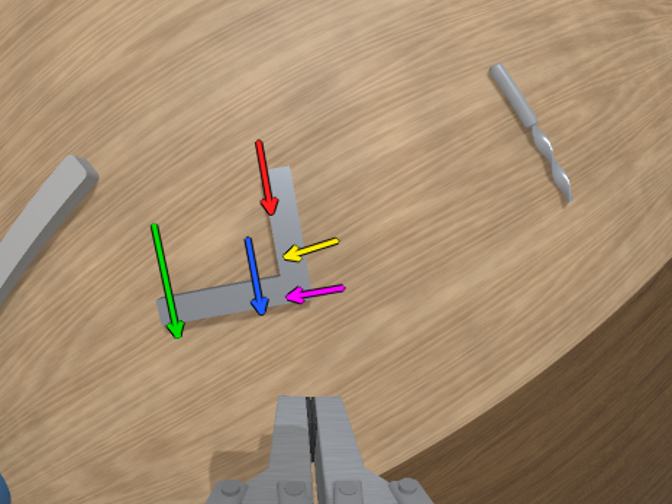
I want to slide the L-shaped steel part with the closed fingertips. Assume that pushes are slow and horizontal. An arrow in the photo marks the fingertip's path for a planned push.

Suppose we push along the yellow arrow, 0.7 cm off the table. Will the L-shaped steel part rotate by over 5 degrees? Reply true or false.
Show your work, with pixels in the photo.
The push goes from (336, 240) to (286, 256).
In the photo, it goes mostly left.
The center of mass is at (253, 267).
The push's line passes through the center of mass.
Pushing left, through the center of mass, slides it with almost no turn.
Answer: false
